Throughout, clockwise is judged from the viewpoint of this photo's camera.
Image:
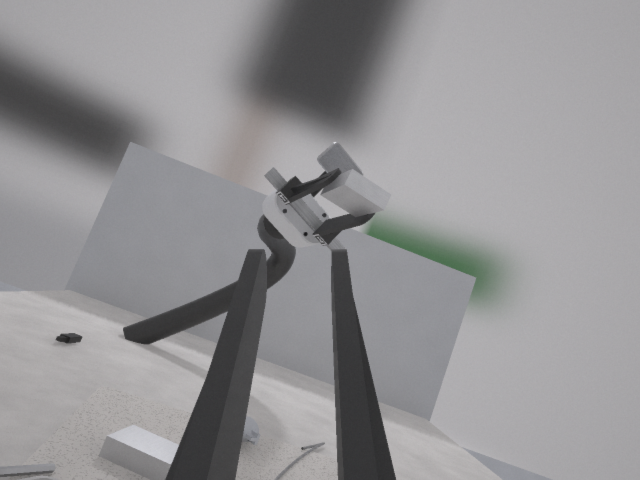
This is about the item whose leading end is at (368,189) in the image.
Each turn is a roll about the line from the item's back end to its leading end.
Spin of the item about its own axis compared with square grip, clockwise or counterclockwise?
counterclockwise
